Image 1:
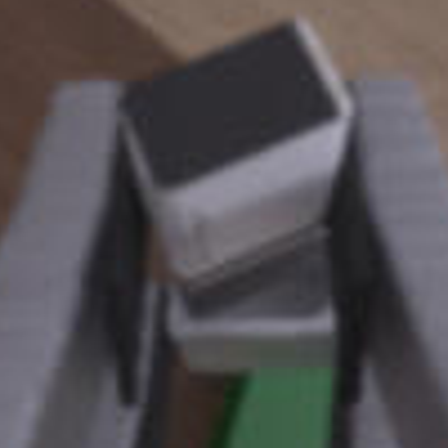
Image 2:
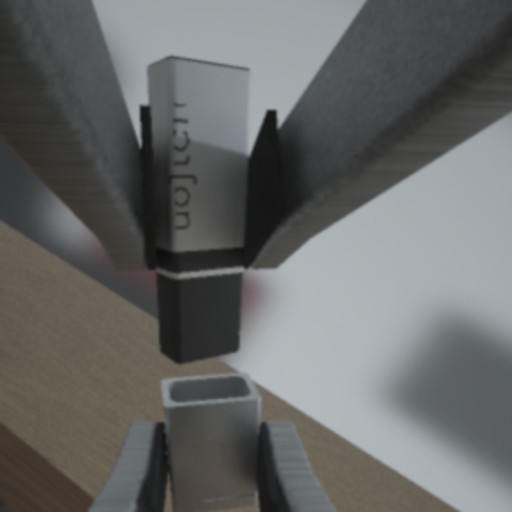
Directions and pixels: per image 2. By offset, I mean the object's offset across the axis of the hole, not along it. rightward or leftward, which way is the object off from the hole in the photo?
leftward
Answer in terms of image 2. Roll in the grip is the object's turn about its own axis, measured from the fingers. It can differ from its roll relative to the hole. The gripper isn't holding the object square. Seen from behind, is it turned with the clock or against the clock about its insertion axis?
It's turned against the clock.
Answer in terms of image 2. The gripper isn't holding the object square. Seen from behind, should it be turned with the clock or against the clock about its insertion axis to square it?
It should be turned with the clock.
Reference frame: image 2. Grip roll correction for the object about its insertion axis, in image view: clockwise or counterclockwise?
clockwise
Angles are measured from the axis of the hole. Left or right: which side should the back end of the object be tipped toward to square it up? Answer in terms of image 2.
Left
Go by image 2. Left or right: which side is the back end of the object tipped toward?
Right
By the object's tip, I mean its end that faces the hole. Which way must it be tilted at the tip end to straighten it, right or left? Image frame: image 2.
right
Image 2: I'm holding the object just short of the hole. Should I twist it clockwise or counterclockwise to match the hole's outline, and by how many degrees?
Clockwise, 23 degrees.
